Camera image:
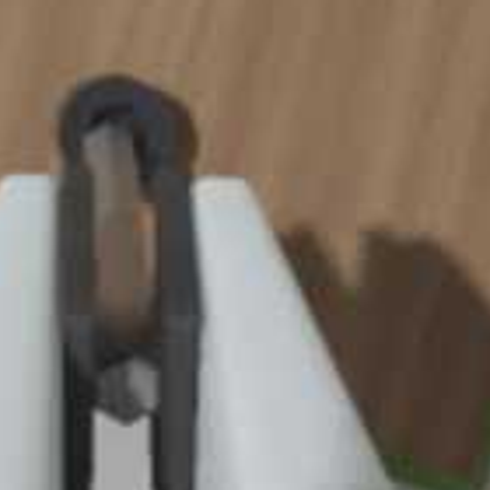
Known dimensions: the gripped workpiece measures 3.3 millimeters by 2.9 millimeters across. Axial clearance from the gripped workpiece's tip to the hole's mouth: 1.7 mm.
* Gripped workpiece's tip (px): (107, 149)
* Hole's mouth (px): (117, 135)
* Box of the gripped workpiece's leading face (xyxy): [83, 123, 132, 175]
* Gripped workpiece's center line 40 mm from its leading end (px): (125, 373)
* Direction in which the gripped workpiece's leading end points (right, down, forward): [-0.01, -0.11, 0.99]
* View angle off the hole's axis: 6.2 degrees
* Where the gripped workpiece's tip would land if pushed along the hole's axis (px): (105, 147)
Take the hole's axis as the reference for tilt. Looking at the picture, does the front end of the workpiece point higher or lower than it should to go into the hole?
higher
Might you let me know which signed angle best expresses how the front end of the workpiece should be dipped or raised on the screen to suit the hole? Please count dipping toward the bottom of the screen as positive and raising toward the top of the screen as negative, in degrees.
+10.0°
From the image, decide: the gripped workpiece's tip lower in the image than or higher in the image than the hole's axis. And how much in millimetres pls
Lower, 0.7 mm
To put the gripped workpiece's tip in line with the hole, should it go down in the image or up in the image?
Up
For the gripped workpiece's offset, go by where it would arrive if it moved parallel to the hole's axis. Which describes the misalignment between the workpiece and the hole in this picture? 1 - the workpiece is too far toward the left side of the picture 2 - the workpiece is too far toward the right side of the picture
1
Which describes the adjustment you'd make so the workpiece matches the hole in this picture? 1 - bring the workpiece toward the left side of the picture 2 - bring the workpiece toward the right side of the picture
2
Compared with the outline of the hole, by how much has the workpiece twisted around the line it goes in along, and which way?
Anticlockwise, 18.5°.
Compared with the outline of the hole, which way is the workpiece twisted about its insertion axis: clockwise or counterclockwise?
It's twisted counterclockwise.
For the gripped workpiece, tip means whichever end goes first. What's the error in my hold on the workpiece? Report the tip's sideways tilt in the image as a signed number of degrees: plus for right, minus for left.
3.5°
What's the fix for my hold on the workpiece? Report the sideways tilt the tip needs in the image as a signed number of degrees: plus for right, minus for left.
-3.5°
